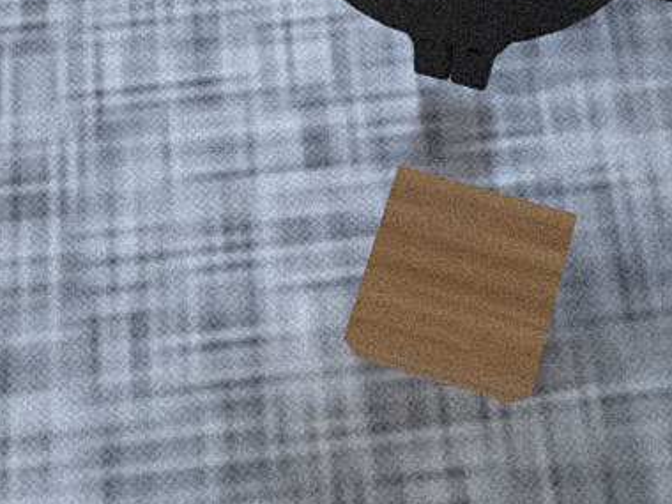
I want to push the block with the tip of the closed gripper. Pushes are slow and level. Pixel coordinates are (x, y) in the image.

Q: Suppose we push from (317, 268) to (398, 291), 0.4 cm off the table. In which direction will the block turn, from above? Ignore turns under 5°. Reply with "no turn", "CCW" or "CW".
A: no turn
